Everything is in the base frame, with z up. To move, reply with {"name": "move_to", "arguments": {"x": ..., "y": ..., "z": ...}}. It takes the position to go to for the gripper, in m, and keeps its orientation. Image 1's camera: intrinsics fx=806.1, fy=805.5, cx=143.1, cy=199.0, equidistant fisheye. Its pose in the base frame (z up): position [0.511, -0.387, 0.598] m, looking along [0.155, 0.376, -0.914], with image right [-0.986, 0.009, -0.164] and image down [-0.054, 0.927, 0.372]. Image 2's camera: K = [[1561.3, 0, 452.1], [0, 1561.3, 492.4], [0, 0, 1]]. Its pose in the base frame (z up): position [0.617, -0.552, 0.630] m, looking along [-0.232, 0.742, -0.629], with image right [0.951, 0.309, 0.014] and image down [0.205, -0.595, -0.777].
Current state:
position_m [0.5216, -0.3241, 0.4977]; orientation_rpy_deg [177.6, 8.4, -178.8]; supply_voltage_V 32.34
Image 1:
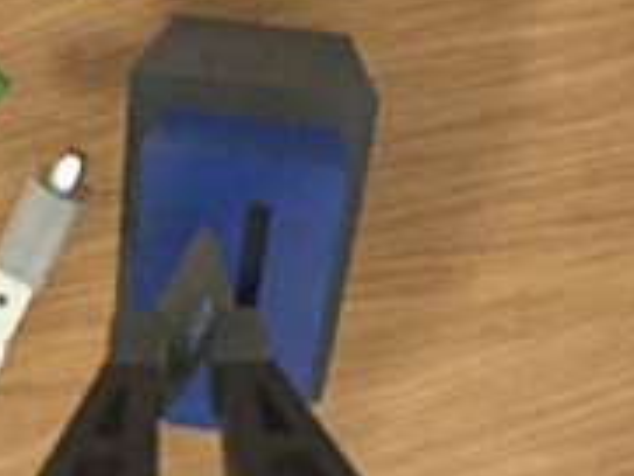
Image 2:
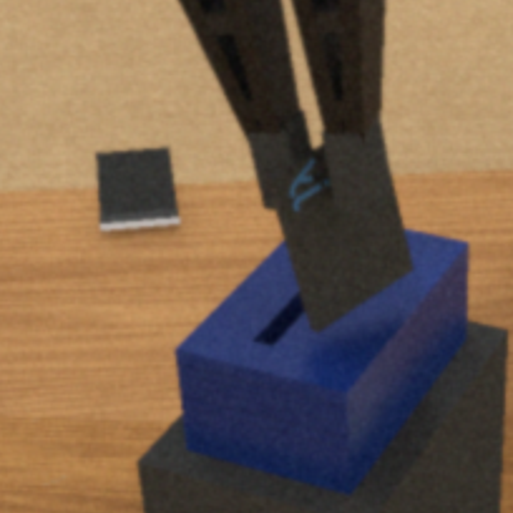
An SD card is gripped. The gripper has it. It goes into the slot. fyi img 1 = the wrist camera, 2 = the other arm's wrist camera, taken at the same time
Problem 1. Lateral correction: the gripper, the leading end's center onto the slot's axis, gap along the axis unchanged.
{"name": "move_to", "arguments": {"x": 0.5085, "y": -0.3257, "z": 0.4977}}
